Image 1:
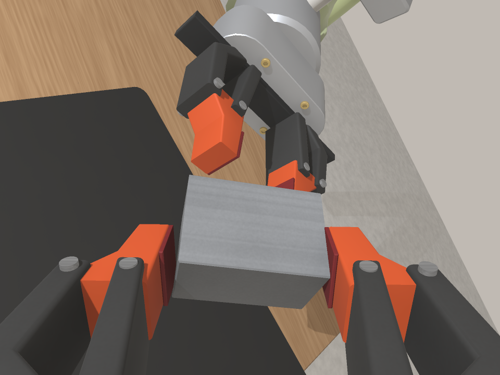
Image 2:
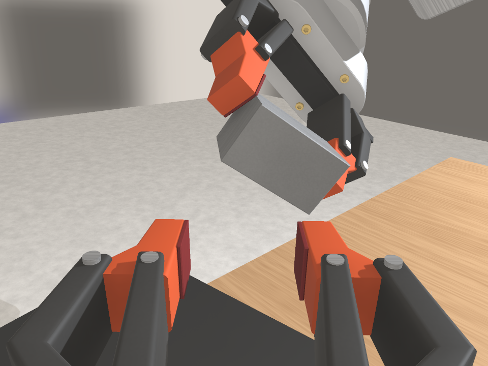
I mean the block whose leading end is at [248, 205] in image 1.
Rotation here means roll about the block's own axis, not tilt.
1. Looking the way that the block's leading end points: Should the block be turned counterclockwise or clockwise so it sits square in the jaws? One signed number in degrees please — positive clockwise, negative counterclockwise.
-12
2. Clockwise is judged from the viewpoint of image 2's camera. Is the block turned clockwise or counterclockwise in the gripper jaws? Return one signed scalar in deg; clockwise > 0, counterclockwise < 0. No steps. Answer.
-12
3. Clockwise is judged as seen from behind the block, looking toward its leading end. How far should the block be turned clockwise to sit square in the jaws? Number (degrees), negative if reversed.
-12
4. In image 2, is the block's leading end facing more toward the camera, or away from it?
toward
